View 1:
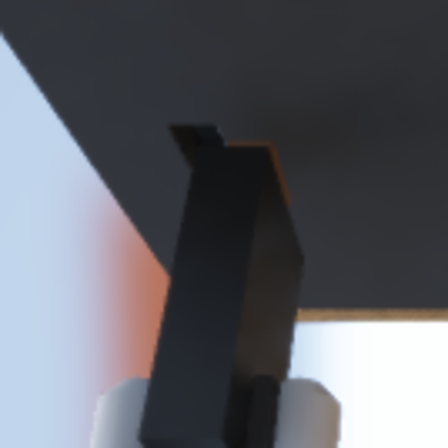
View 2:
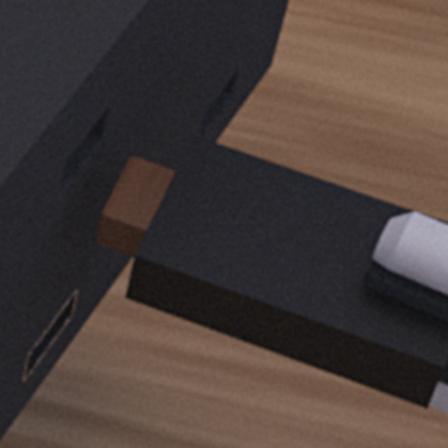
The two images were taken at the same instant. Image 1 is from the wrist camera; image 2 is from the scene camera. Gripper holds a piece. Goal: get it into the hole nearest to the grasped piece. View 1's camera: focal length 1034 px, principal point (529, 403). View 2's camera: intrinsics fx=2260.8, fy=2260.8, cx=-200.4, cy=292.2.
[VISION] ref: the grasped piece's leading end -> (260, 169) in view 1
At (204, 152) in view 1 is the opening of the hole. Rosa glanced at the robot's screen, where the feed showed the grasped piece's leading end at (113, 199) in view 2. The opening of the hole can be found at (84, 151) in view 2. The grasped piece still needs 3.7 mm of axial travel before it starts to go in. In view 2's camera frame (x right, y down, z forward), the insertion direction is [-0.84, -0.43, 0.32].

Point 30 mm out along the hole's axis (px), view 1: (174, 384)
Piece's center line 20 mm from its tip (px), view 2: (282, 259)
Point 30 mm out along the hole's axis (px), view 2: (332, 268)
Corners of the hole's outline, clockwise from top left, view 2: (109, 106), (102, 140), (59, 196), (65, 163)
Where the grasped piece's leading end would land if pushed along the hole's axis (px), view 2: (84, 185)
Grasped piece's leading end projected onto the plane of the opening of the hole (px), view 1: (263, 142)

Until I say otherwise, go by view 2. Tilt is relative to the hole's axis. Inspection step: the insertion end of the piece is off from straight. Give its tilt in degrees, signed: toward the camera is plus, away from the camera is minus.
5°

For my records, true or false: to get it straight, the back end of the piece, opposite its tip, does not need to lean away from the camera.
True

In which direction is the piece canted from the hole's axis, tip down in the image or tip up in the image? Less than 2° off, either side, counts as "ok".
Down

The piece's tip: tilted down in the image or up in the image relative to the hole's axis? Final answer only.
Down

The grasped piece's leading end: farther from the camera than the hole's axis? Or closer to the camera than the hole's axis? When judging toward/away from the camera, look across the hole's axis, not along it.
Farther

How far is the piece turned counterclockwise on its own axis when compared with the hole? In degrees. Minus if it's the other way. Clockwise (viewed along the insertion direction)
0

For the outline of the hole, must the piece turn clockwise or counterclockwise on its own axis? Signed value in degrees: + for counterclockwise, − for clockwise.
0
